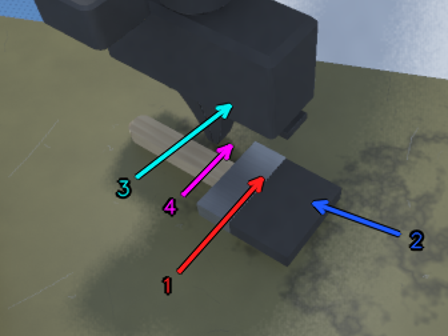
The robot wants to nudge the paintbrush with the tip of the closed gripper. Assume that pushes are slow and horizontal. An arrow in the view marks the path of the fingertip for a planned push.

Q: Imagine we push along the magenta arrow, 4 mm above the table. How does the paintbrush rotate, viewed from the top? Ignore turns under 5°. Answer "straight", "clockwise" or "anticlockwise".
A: clockwise
